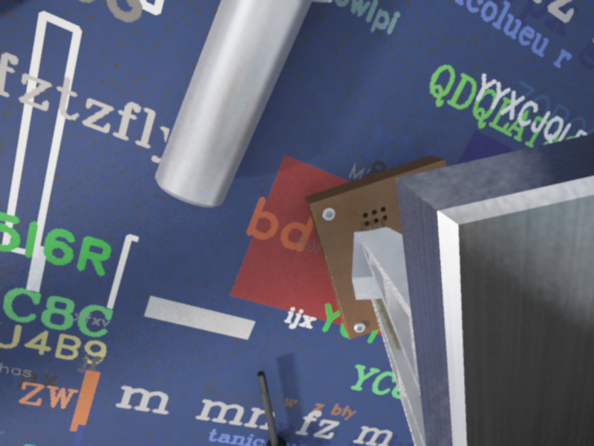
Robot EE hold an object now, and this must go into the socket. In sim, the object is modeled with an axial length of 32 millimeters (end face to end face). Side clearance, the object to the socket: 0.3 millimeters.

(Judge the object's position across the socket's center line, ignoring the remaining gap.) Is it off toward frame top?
No
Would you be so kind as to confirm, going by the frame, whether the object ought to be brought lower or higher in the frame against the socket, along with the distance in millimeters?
Higher, 1 mm
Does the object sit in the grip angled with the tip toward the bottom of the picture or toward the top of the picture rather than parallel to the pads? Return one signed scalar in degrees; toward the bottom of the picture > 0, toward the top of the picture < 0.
-6.9
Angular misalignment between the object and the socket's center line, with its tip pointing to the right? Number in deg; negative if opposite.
+18.2
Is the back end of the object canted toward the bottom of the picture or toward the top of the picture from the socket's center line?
Down
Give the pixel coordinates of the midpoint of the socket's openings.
(375,216)
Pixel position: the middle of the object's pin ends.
(372,225)
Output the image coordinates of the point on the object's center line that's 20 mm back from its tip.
(374,260)
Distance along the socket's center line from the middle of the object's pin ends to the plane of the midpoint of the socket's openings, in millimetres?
6 mm
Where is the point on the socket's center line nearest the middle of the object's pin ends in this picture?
(381,222)
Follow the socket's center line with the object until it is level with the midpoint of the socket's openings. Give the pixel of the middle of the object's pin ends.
(367,220)
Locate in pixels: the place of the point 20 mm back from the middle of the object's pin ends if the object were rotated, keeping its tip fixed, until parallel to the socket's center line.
(397,248)
